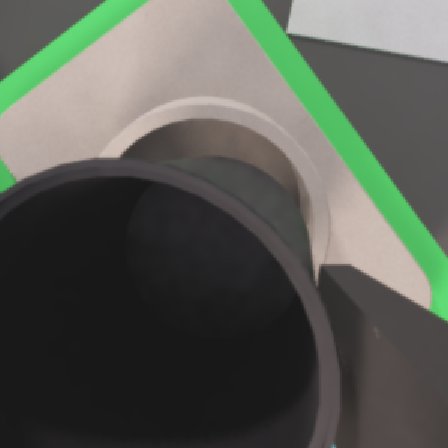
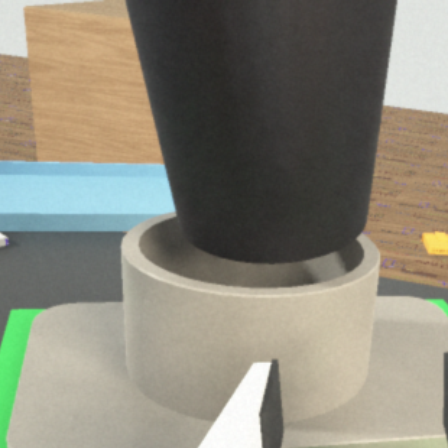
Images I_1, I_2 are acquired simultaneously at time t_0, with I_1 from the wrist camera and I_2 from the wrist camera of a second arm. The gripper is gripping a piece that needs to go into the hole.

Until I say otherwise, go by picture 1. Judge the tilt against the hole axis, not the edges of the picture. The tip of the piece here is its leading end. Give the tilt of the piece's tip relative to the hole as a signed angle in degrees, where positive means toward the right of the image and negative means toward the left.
+11°
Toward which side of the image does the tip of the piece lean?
Right
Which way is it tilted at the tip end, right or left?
right
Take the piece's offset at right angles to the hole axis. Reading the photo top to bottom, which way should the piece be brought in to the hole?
Toward the top
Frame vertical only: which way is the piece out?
Toward the bottom
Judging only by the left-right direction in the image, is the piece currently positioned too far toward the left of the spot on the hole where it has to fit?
No
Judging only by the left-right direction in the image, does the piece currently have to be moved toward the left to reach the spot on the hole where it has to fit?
Yes
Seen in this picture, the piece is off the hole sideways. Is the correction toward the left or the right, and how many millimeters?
Toward the left, 2.6 mm
